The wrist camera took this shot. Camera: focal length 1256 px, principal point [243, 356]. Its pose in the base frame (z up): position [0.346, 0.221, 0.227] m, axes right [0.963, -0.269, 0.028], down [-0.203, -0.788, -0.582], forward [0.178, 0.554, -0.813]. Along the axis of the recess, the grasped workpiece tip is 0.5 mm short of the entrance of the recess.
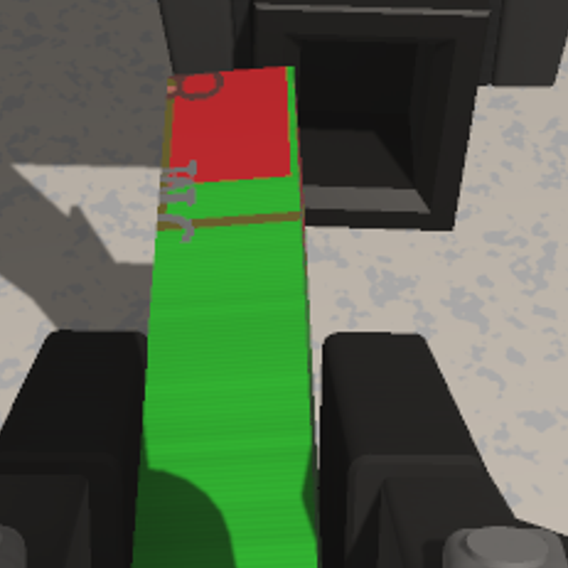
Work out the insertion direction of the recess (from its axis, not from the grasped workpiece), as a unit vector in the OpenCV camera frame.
[0.04, -0.72, 0.69]

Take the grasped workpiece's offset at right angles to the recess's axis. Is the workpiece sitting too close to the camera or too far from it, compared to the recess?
Too far

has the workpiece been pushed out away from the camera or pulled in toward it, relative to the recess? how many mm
pushed out away from the camera, 1.9 mm

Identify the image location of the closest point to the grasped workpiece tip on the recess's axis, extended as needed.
[361, 130]

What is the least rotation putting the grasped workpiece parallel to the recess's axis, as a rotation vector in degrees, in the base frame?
[0, 0, -2]

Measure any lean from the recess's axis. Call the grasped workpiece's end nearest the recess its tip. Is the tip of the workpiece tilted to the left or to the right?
The tip is tilted to the left.

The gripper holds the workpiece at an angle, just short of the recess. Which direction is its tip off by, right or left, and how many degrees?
Left, 2 degrees

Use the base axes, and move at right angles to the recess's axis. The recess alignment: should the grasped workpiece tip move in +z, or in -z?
+z

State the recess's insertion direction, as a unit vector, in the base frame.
[0.31, 0.94, -0.14]

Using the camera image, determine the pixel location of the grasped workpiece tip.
[239, 142]

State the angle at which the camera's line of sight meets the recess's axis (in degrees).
36°

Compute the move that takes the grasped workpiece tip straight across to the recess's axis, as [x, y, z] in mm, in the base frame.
[13.9, -4.2, 2.6]

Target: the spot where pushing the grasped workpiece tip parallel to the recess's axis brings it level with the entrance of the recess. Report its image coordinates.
[239, 140]

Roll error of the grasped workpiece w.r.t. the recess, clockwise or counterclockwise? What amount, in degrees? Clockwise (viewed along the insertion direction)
Counterclockwise, 6°

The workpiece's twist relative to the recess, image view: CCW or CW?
CCW

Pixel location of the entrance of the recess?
[361, 128]

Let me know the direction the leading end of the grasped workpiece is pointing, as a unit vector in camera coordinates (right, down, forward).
[0.00, -0.72, 0.70]

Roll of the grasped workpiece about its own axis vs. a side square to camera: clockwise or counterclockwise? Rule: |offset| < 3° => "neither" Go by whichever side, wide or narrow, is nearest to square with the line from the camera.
Counterclockwise

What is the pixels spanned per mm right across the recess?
8.4

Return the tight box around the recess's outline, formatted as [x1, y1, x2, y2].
[293, 49, 436, 199]

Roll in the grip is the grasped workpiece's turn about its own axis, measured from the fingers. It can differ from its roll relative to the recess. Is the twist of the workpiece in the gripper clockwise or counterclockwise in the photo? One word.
counterclockwise

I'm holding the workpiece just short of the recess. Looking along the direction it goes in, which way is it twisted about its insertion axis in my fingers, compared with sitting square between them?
Counterclockwise
